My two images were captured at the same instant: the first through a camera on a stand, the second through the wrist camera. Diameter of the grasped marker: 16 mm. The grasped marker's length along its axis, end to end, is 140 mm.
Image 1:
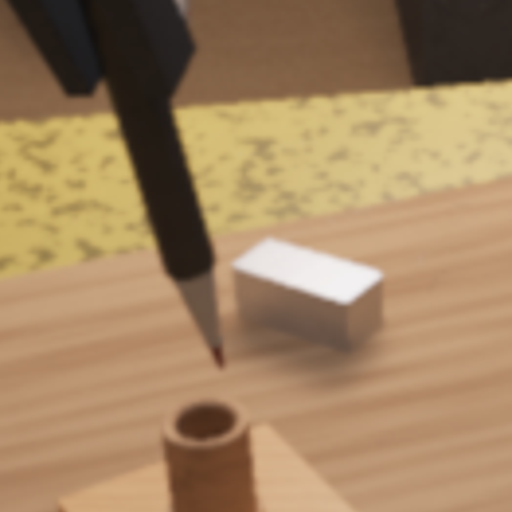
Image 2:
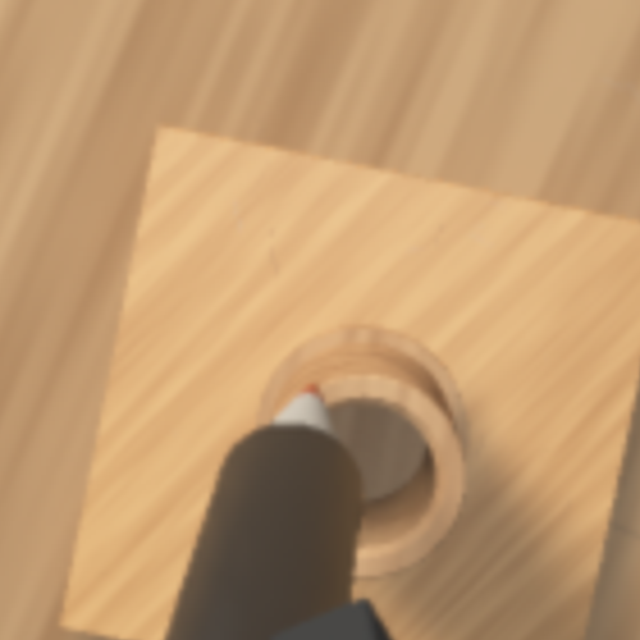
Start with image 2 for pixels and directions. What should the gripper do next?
Tilt the grasped marker's back end 3 degrees right and 9 degrees up in the image, pivoting on its leading end. Move the grasped marker 0.6 cm right and 1.2 cm down in the image. Then slide it straight in.
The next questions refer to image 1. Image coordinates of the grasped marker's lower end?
(222, 368)
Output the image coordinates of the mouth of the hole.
(204, 420)
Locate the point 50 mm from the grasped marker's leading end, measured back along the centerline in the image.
(179, 227)
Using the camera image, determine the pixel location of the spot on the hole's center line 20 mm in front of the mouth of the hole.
(198, 363)
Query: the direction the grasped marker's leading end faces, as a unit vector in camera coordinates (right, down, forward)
[0.22, 0.77, 0.60]
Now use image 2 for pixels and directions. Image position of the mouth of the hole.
(363, 477)
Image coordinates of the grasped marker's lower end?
(313, 390)
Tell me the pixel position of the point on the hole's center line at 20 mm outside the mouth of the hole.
(365, 508)
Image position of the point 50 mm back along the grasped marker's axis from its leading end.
(280, 535)
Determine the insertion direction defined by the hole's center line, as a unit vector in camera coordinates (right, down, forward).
[0.06, -0.05, 1.00]
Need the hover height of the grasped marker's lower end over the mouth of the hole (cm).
0.9 cm
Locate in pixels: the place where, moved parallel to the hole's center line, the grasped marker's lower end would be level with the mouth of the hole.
(314, 379)
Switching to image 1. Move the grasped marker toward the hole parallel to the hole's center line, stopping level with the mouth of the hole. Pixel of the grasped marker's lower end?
(224, 395)
